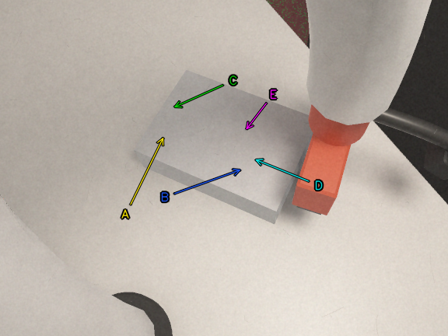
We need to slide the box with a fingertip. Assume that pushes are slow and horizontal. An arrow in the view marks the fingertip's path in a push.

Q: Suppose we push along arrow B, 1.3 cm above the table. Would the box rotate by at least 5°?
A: Yes
